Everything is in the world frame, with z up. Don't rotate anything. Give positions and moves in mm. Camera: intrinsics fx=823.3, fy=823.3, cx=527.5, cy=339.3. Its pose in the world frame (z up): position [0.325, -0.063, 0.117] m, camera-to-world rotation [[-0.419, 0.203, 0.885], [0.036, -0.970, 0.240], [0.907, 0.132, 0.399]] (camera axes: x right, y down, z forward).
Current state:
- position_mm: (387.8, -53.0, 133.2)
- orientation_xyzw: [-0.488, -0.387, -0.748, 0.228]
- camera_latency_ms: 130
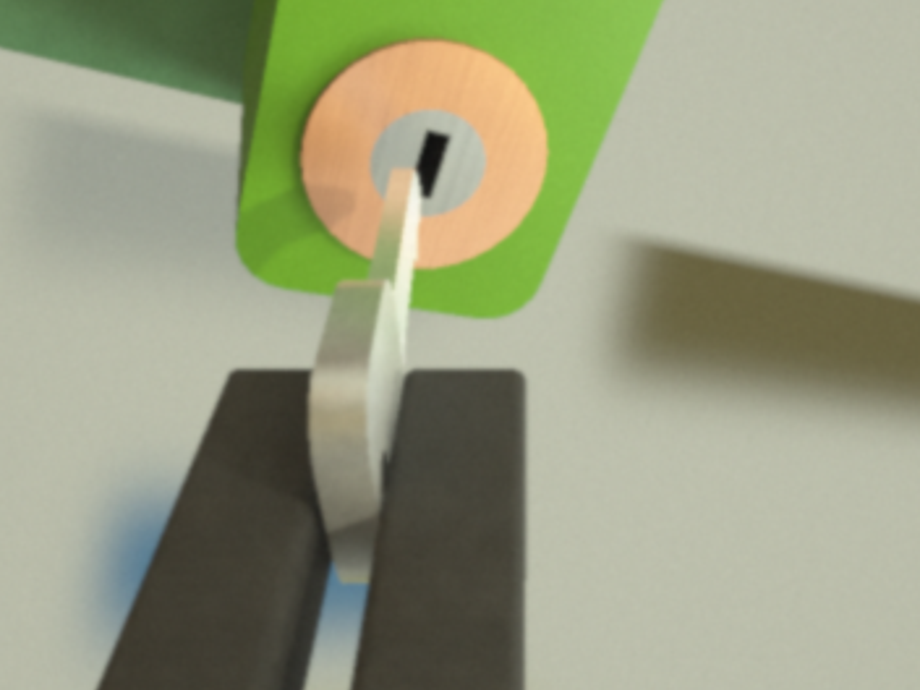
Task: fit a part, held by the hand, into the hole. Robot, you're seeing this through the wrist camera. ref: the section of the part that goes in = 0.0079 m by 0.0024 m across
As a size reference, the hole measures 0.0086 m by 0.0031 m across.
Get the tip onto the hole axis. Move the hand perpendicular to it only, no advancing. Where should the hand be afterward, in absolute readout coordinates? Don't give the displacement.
(387.1, -52.4, 136.3)
